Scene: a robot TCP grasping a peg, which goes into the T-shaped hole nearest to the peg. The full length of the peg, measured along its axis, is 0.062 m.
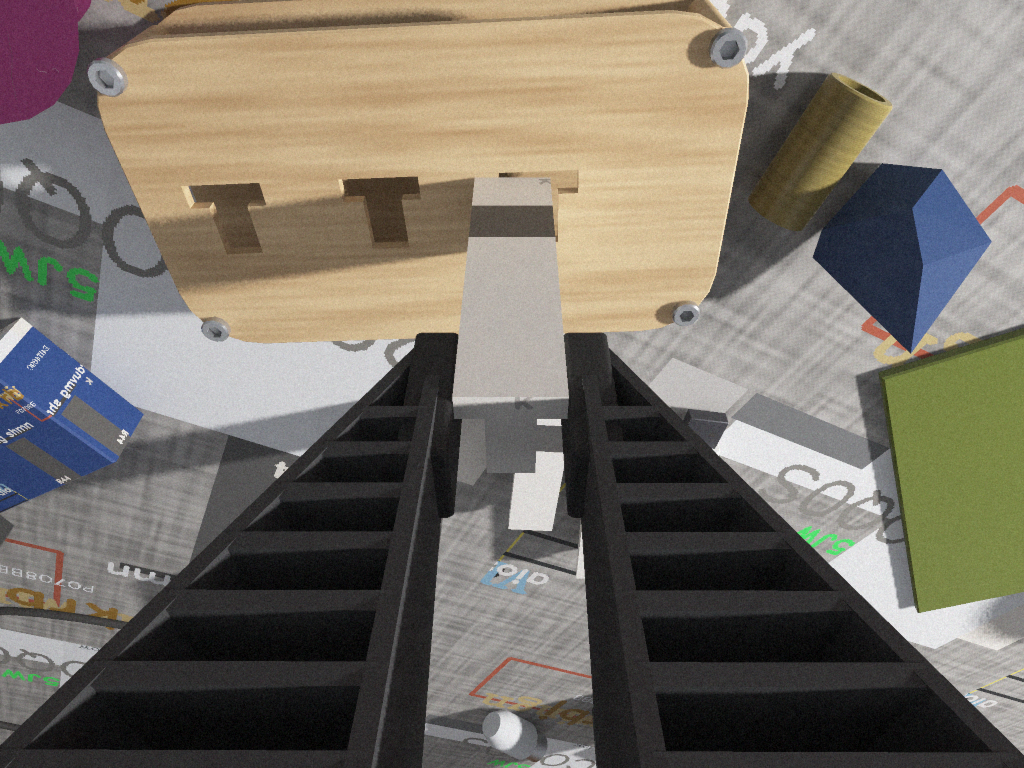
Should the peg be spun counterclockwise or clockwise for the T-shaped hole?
Counterclockwise

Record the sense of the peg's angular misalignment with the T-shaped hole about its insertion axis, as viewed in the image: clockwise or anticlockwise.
clockwise

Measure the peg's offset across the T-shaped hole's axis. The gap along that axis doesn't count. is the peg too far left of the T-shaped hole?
yes

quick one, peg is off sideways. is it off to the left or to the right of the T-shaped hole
to the left

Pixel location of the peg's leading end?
(512,212)

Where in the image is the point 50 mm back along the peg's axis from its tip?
(511,377)

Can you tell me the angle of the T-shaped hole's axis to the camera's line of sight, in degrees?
27.7°

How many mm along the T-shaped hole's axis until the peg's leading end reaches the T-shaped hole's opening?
0 mm

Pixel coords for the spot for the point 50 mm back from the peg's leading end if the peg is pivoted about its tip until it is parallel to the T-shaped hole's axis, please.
(511,377)

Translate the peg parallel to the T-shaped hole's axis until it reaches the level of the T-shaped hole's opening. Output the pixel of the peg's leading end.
(512,211)
